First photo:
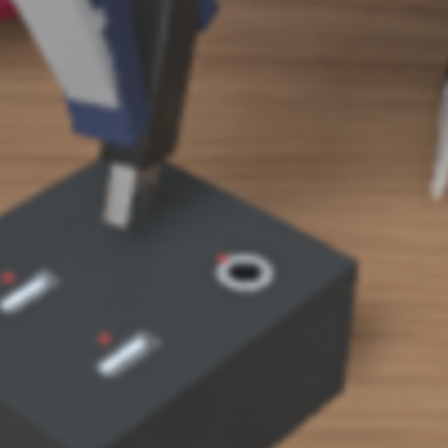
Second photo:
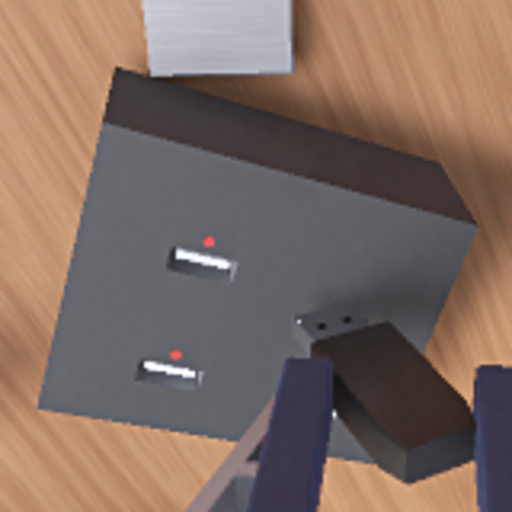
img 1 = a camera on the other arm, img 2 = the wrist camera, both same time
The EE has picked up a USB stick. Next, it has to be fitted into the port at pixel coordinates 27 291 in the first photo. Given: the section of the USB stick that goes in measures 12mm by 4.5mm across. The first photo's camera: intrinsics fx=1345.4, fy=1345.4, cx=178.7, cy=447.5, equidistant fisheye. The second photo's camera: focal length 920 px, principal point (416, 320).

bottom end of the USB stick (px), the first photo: (127, 217)
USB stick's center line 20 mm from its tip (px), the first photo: (144, 115)
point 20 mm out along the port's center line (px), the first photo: (19, 201)
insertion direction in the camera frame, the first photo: [0.00, 0.70, 0.71]
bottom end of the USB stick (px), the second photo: (321, 318)
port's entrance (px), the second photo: (202, 265)
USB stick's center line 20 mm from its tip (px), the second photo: (370, 374)
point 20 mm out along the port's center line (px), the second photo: (203, 320)
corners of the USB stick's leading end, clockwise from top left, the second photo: (292, 315), (349, 301), (349, 320), (292, 335)
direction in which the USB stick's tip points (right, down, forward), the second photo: [-0.51, -0.50, 0.71]
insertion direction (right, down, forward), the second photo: [-0.21, -0.51, 0.83]
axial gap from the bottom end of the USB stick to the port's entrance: 5.3 mm
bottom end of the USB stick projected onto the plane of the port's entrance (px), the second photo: (318, 304)
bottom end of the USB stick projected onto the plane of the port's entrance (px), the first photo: (128, 239)
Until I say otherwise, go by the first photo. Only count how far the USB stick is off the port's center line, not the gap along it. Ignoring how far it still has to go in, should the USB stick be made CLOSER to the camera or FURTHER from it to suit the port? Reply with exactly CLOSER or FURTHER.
CLOSER
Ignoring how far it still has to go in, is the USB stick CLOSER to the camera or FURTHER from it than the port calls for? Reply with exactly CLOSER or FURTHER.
FURTHER
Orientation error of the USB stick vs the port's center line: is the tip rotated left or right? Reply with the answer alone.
left
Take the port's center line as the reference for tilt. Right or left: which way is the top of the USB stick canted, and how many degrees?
Right, 11.0 degrees
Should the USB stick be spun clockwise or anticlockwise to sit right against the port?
clockwise
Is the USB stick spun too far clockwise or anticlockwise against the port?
anticlockwise
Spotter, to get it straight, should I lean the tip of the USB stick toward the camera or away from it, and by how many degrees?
Away from the camera, 15.2°
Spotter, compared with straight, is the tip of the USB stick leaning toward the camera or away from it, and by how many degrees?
Toward the camera, 15.2°
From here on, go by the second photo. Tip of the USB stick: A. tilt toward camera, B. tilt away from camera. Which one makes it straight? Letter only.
B
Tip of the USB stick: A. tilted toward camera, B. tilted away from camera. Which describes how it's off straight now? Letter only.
A
